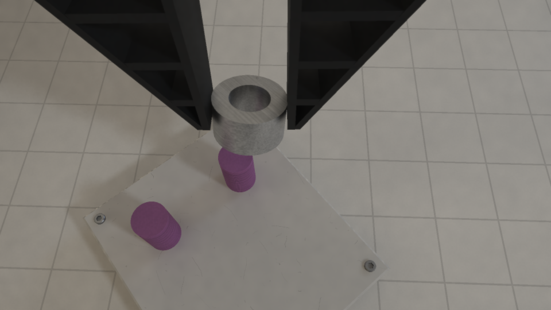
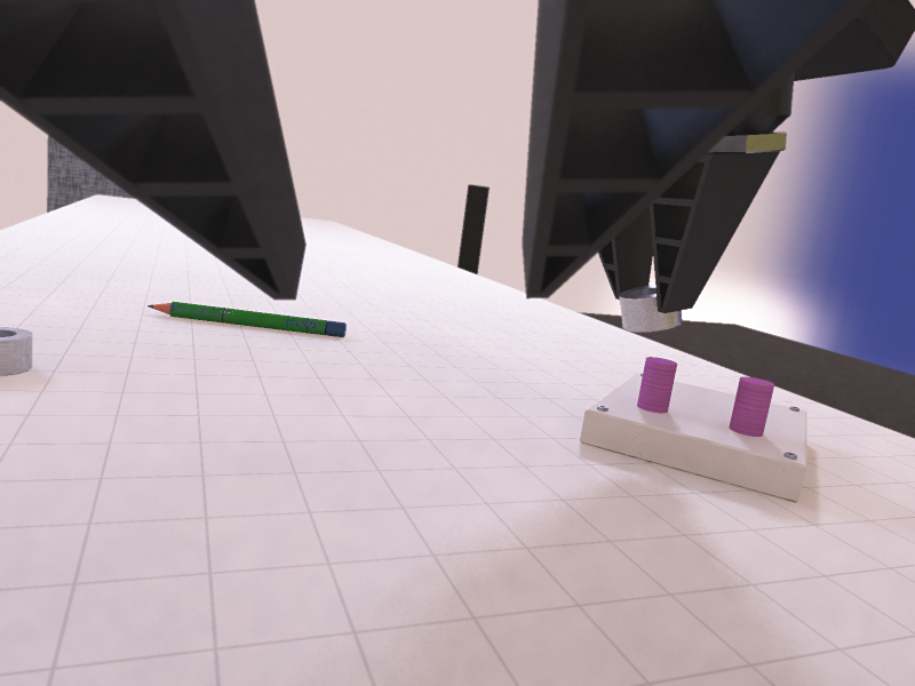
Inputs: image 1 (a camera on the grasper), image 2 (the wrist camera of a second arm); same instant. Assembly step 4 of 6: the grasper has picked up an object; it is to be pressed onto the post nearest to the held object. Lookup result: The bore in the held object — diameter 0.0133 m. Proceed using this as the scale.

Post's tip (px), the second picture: (661, 360)
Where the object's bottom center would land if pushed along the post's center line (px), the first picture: (251, 148)
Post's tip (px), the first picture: (235, 156)

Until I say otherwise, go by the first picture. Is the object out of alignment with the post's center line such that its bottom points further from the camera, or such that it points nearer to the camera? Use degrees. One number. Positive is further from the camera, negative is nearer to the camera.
-15.9

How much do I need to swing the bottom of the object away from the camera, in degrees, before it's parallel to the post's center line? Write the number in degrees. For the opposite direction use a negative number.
15.9

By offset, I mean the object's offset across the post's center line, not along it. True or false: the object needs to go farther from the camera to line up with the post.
False

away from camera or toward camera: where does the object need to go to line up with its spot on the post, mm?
toward camera, 1.9 mm

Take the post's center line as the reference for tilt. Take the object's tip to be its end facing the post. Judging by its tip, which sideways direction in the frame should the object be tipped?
Right
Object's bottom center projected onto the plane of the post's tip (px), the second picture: (646, 356)
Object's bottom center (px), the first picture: (248, 130)
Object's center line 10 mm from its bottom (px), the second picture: (649, 300)
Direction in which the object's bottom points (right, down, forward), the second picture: [0.18, 0.95, 0.24]
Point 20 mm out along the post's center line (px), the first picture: (228, 130)
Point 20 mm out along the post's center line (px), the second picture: (670, 313)
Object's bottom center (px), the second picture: (652, 324)
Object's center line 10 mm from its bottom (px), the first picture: (249, 107)

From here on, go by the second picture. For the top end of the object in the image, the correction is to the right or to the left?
right

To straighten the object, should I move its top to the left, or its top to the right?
Top to the right
